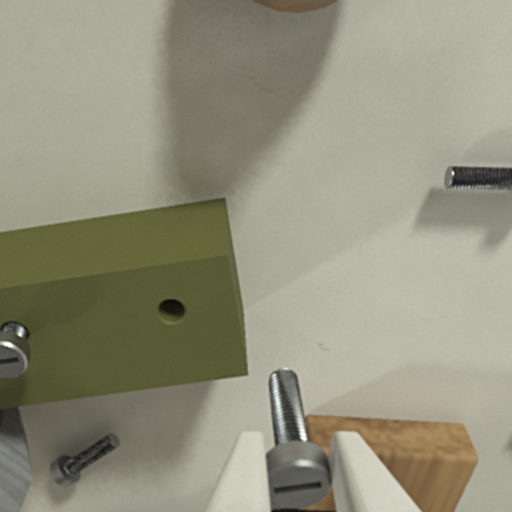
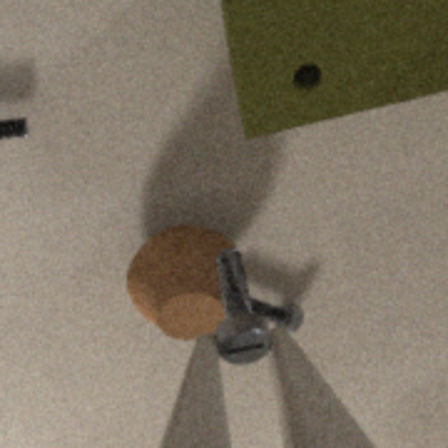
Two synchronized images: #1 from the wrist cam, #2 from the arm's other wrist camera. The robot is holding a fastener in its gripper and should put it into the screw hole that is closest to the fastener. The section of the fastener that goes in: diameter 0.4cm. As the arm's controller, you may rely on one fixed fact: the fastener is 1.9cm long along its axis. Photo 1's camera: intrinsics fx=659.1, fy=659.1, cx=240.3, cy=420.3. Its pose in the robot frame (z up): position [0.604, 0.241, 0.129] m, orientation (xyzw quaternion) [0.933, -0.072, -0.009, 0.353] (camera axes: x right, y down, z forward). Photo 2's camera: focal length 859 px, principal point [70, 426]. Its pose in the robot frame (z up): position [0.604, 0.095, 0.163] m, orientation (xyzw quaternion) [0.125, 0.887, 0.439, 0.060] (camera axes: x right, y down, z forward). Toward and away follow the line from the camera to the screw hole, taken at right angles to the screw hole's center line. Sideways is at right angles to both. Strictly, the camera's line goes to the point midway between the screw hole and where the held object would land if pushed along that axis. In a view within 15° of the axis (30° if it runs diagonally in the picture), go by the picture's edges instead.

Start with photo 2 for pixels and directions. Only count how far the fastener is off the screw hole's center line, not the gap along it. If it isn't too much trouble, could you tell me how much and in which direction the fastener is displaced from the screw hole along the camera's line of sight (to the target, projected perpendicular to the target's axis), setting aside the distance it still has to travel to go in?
5 mm away from the camera
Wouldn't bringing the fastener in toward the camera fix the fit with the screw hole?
Yes
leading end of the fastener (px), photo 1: [283, 379]
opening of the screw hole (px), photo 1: [171, 311]
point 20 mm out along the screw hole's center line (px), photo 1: [165, 382]
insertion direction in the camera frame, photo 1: [-0.03, -0.66, 0.75]
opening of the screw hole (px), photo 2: [307, 77]
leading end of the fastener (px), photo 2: [229, 257]
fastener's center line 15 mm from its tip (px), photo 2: [241, 327]
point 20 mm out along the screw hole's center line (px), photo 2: [330, 149]
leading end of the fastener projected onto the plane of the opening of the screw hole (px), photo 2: [208, 136]
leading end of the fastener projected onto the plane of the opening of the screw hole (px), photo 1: [267, 262]
